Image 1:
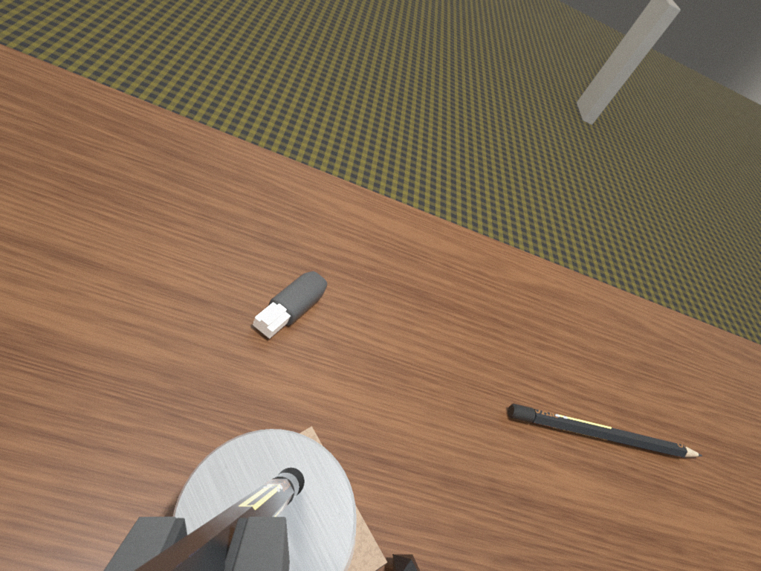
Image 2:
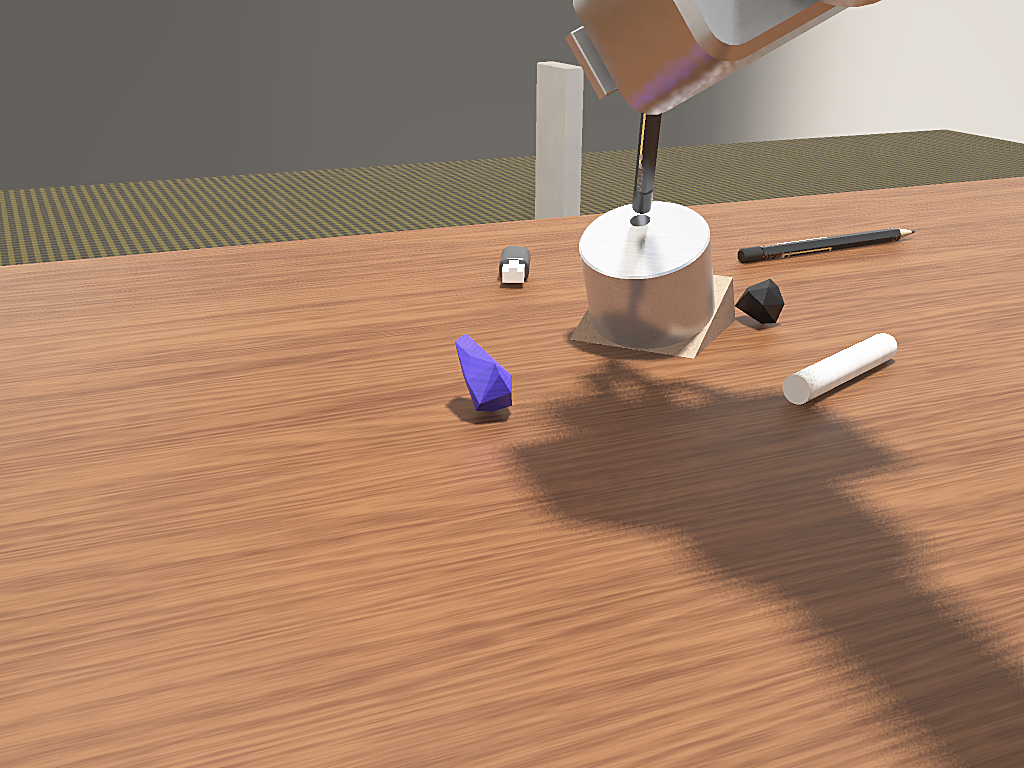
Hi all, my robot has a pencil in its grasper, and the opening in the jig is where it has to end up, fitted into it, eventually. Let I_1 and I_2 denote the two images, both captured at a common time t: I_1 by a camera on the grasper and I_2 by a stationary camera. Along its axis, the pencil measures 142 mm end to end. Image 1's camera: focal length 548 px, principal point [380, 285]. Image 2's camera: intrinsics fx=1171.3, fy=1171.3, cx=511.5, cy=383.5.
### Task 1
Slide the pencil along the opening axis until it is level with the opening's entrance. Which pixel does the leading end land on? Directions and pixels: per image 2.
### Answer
[643, 223]
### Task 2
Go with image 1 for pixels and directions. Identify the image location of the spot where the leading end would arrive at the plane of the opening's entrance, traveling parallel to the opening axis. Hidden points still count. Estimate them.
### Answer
[288, 491]
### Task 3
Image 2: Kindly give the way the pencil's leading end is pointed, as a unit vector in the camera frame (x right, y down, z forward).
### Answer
[0.02, 0.58, 0.82]
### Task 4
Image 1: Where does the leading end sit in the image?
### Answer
[285, 486]
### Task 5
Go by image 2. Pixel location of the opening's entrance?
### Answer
[640, 220]
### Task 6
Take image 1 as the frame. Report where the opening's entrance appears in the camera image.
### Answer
[289, 482]
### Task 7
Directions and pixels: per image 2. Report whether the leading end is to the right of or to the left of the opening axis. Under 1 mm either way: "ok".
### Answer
right
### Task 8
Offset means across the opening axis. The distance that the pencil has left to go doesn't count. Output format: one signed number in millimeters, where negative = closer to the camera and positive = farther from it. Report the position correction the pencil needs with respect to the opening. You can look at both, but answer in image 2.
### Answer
3
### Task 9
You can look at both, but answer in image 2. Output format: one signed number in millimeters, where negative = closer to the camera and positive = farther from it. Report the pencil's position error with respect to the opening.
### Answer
-3
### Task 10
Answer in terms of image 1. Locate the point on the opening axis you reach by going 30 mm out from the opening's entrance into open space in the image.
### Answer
[279, 463]
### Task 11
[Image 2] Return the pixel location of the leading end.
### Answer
[641, 208]
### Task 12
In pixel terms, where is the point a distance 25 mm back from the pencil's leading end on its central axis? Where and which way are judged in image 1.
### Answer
[273, 497]
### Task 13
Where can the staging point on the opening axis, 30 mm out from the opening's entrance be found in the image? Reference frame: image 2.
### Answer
[633, 164]
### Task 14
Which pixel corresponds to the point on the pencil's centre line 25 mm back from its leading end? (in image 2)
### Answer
[645, 168]
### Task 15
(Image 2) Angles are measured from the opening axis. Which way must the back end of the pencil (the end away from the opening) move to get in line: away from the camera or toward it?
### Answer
Away from the camera
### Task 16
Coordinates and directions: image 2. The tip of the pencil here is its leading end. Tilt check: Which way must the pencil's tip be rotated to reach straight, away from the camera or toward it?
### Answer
The tip must be rotated 13.2° toward the camera.
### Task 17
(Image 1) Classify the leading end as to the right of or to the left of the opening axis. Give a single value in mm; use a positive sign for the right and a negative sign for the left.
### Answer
0
